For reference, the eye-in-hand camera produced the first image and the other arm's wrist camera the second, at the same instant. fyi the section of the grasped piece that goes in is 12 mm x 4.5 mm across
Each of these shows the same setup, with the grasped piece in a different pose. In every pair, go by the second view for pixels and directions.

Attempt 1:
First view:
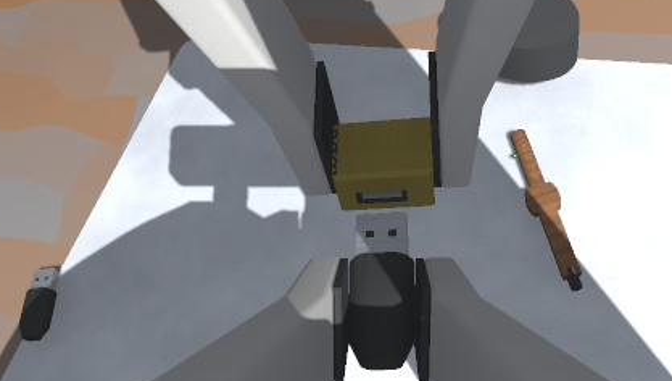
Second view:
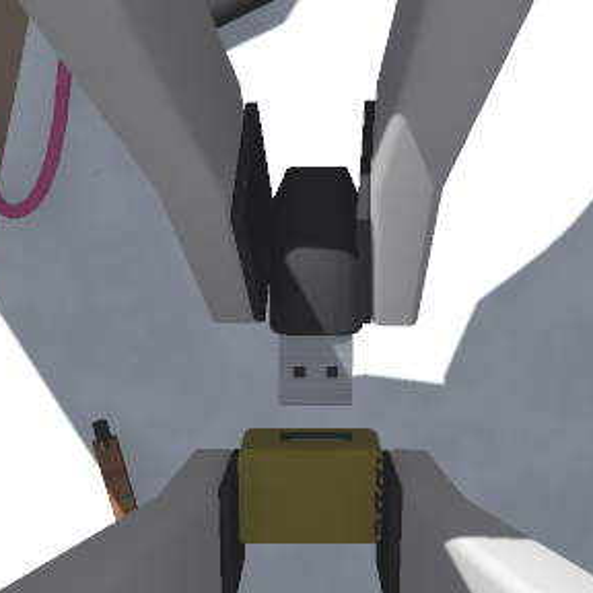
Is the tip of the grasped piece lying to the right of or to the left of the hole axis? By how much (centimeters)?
Left, 0.01 cm
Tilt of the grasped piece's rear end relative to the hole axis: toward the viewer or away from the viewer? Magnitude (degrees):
0 degrees
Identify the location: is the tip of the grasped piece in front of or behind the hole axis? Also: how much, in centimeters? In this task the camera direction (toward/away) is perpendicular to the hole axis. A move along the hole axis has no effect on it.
Behind, 0.01 cm
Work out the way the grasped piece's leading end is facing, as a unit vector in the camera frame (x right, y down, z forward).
[0.01, 0.94, 0.34]

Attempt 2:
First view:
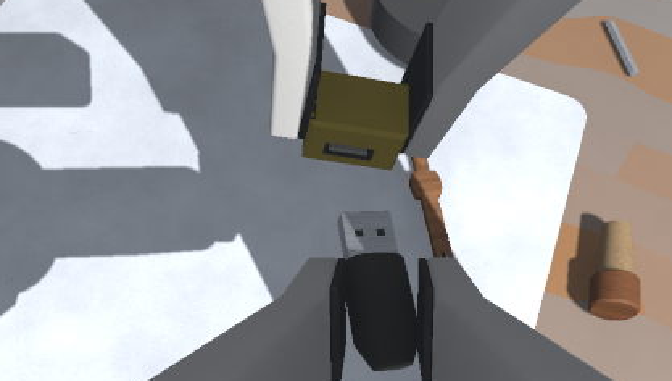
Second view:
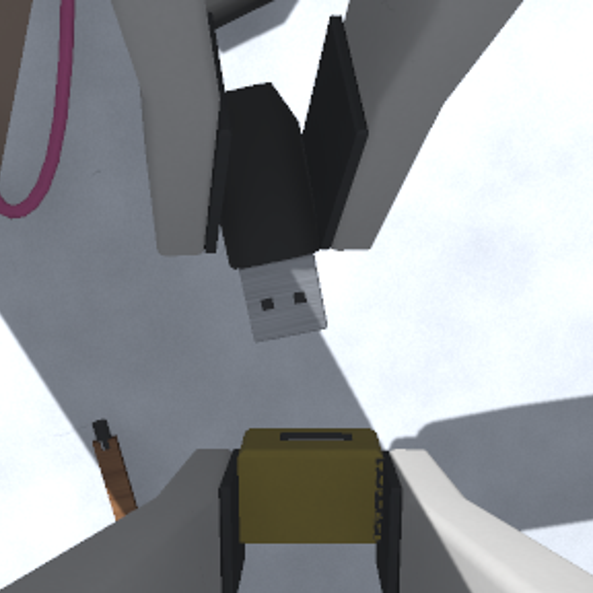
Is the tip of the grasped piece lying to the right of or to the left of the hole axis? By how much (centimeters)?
Left, 0.41 cm
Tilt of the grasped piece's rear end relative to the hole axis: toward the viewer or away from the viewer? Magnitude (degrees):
0 degrees
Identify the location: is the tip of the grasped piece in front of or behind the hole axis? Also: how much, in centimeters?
Behind, 0.01 cm
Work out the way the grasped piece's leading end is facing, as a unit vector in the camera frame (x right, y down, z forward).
[0.20, 0.92, 0.33]

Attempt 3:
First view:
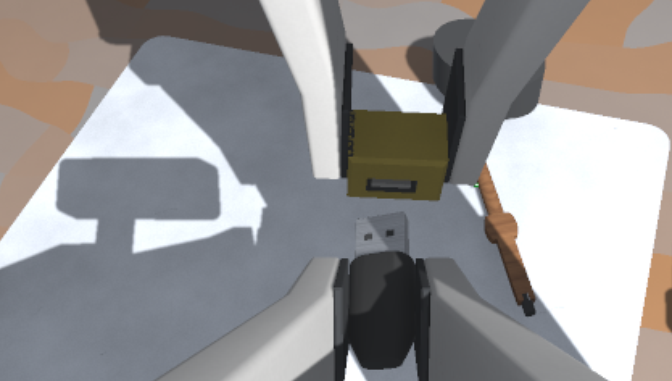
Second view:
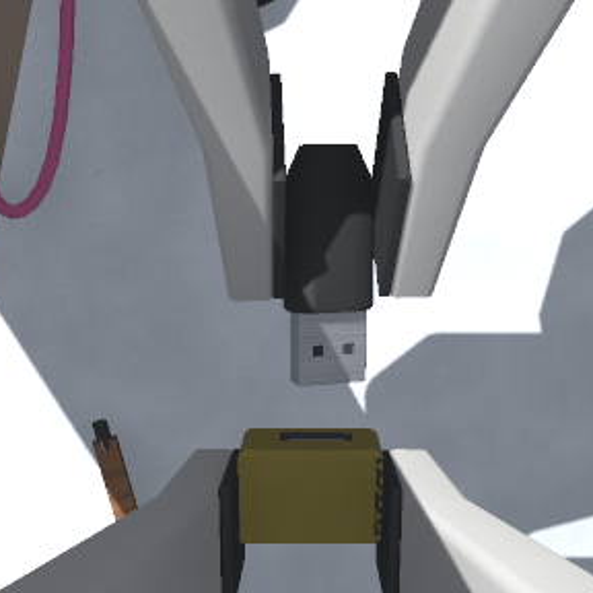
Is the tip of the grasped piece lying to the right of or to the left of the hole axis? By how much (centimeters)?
Right, 0.20 cm
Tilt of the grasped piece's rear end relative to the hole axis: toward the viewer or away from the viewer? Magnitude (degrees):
Away, 1 degree
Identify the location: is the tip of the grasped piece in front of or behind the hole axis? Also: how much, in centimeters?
Behind, 0.17 cm
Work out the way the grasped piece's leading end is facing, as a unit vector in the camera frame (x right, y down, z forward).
[0.02, 0.95, 0.32]

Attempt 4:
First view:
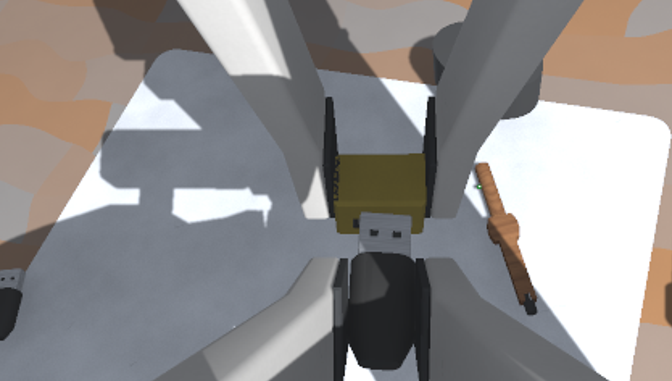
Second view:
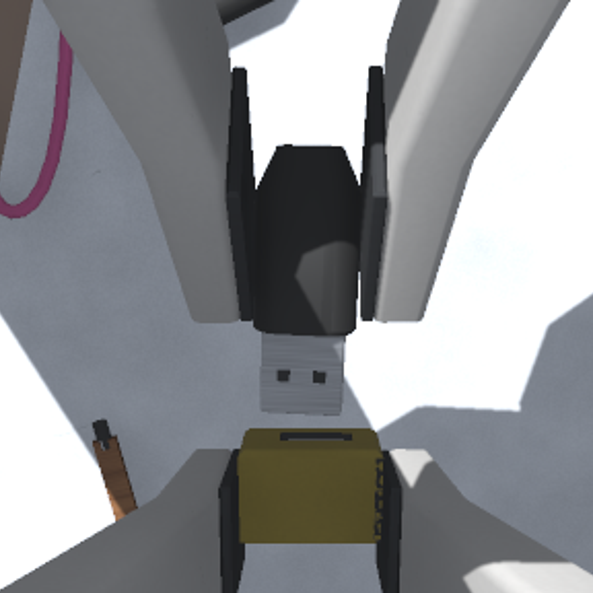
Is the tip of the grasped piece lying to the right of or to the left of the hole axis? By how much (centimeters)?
Left, 0.23 cm
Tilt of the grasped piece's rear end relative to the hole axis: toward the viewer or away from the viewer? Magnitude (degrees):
Away, 1 degree
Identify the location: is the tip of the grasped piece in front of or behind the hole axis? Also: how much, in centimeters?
In front, 1.51 cm
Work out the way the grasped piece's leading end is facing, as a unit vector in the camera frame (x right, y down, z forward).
[-0.03, 0.94, 0.33]
